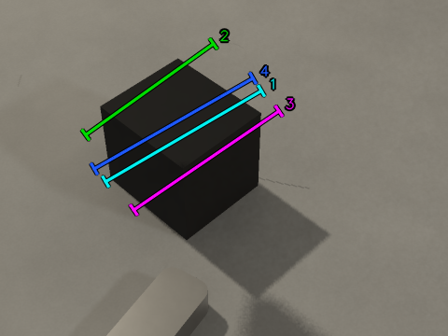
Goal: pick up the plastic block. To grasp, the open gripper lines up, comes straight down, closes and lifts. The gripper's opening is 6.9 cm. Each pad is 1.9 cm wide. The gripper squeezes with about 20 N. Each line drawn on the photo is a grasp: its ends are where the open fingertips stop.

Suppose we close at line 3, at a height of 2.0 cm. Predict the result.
It's held firmly, and lifts cleanly.
